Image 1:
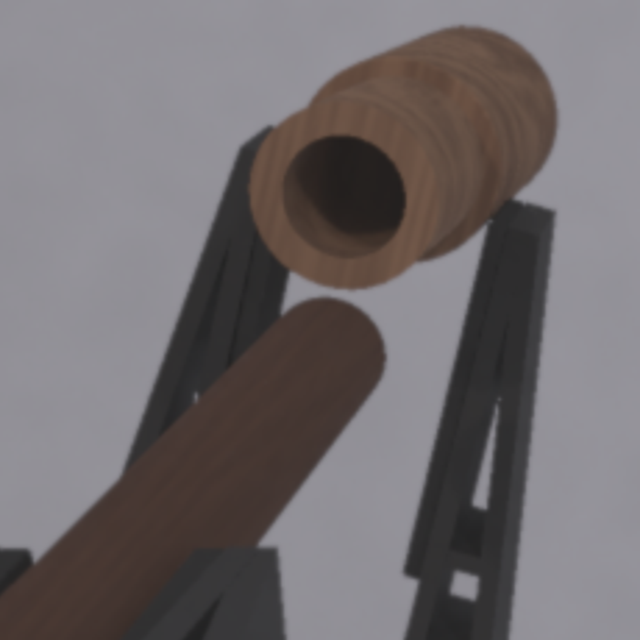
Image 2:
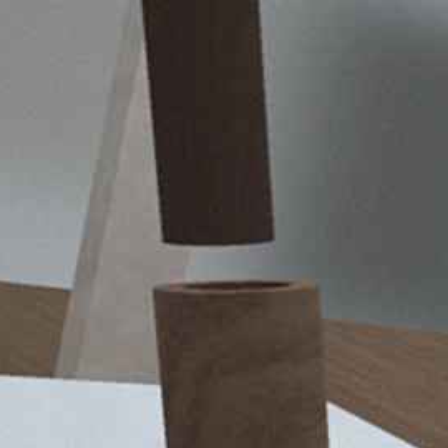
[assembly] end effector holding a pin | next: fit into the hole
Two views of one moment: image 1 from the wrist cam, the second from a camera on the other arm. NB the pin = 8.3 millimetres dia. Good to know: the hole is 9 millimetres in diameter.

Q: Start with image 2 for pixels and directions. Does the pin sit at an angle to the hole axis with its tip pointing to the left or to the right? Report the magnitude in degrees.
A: 0°
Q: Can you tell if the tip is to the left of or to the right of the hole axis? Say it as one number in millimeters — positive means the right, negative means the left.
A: -1.2
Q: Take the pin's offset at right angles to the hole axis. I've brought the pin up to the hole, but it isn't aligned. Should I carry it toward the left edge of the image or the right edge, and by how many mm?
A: The right edge, 1.2 mm
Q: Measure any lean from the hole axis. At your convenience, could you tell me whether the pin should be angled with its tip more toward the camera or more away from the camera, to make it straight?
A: Toward
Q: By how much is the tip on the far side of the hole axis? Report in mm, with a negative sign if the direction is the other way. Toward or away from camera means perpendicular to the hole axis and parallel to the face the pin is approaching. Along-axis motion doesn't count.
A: -10.6
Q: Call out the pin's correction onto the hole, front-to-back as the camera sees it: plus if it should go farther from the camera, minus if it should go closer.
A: +10.6 mm
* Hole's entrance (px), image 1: [344, 197]
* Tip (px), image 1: [328, 353]
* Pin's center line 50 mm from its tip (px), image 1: [113, 600]
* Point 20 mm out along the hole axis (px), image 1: [275, 241]
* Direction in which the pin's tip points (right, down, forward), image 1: [-0.01, -0.33, 0.95]
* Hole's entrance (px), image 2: [237, 285]
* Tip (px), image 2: [219, 240]
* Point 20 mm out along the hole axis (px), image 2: [220, 42]
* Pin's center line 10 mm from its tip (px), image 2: [209, 107]
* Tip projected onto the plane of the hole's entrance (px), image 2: [223, 296]
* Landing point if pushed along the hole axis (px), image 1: [341, 340]
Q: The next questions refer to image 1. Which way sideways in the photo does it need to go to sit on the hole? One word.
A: right
